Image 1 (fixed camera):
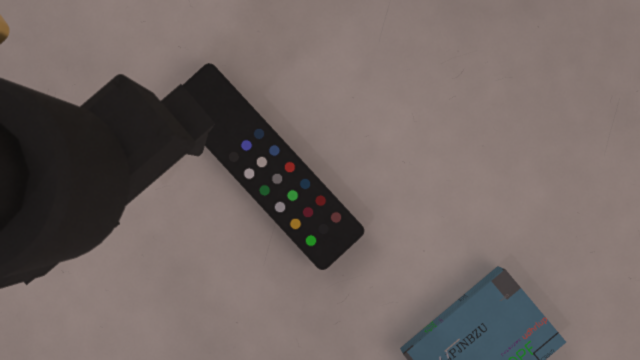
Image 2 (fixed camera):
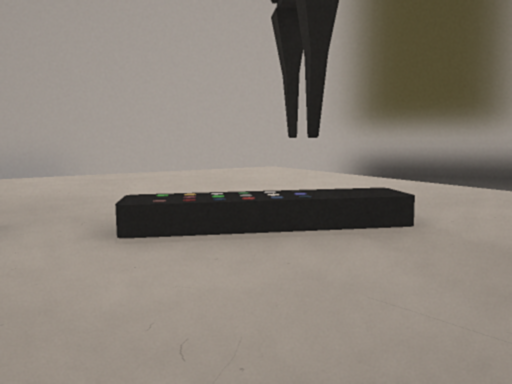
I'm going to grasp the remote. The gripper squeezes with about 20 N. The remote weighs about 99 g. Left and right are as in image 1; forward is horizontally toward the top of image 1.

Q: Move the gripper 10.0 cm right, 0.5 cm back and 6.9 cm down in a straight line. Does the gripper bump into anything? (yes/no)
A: yes
